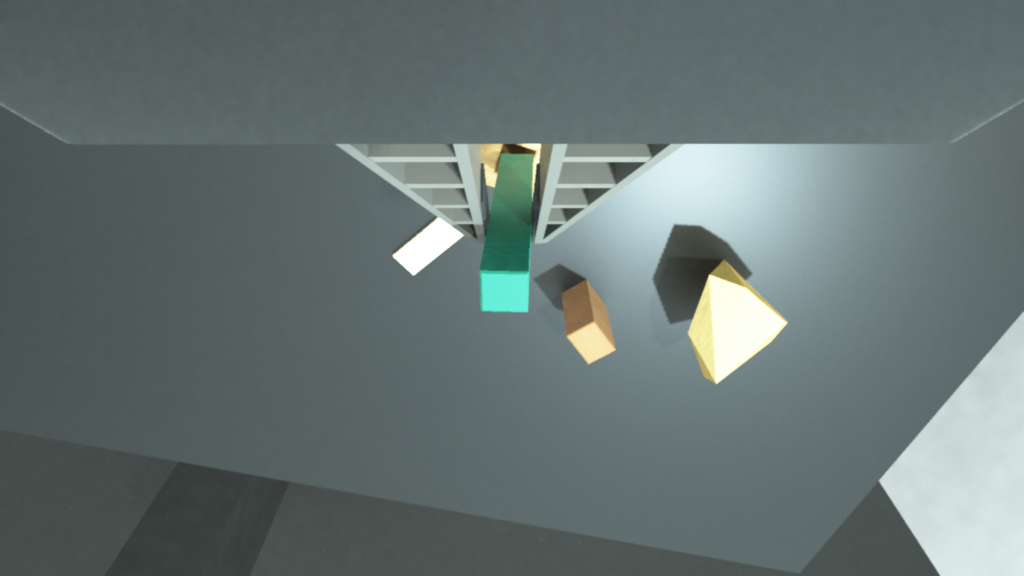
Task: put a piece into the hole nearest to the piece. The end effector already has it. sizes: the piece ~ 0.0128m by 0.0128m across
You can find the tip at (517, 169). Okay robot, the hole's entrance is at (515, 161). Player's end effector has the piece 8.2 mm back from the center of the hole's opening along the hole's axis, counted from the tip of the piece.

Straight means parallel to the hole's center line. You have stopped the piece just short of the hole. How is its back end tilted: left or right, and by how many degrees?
Left, 2°

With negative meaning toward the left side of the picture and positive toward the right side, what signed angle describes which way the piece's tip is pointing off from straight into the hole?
+2°

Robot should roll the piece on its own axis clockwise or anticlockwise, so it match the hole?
clockwise

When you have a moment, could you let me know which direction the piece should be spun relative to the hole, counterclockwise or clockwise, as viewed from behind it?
Clockwise

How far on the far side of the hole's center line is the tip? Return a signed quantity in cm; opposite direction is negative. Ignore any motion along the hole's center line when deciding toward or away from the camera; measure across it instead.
+0.01

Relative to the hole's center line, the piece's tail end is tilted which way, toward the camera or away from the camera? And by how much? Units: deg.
away, 1 deg

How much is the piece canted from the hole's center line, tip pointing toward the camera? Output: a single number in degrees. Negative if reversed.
+1
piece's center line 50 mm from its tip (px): (511, 226)
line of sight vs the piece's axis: 21 deg
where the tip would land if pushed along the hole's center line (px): (517, 162)
